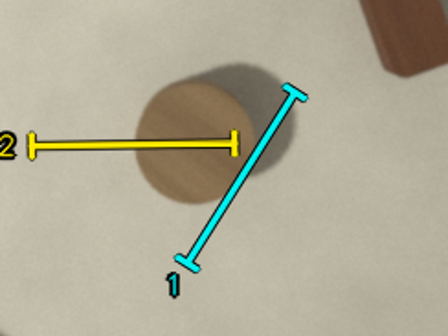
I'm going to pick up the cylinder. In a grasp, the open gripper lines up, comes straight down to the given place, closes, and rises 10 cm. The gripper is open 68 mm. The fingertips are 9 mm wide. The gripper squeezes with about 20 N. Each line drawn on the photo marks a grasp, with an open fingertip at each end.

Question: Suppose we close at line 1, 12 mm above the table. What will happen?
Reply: A finger catches its edge, and pushes it aside.
